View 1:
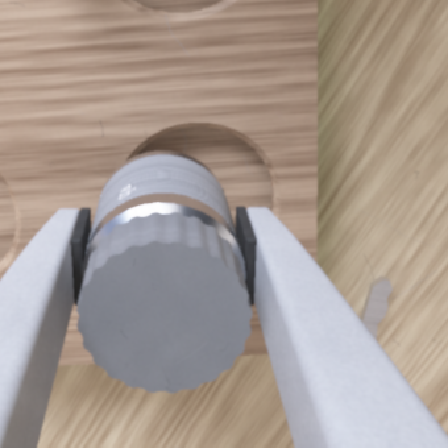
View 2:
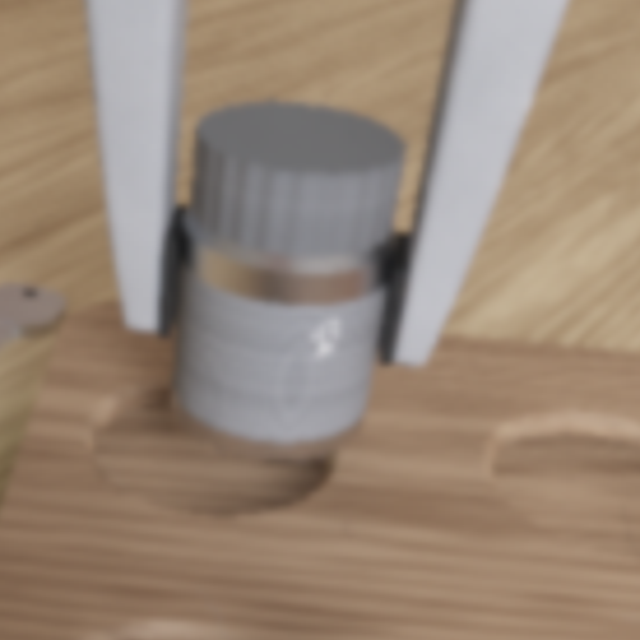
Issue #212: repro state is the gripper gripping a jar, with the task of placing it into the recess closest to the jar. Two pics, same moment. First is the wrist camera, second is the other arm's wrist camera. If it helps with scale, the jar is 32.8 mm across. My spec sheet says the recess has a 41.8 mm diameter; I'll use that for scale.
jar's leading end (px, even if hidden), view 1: [162, 208]
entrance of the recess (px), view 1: [197, 202]
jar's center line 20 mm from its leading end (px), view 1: [163, 245]
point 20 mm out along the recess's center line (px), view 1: [202, 236]
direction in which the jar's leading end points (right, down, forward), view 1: [0.03, -0.28, 0.96]
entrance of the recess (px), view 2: [210, 439]
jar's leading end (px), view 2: [266, 415]
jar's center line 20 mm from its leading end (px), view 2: [279, 309]
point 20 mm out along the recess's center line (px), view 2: [219, 338]
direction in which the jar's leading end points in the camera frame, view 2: [-0.07, 0.79, 0.61]
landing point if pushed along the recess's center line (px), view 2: [261, 451]
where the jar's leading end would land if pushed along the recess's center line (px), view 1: [162, 197]

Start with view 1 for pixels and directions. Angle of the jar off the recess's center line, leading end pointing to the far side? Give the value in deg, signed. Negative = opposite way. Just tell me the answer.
0

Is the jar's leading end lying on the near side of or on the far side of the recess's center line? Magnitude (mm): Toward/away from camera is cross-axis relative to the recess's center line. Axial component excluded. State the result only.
2.3 mm to the near side

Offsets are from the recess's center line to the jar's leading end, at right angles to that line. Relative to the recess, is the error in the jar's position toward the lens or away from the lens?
Toward the lens

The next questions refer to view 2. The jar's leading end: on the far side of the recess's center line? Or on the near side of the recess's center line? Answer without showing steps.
near side

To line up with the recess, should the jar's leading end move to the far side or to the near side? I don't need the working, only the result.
far side
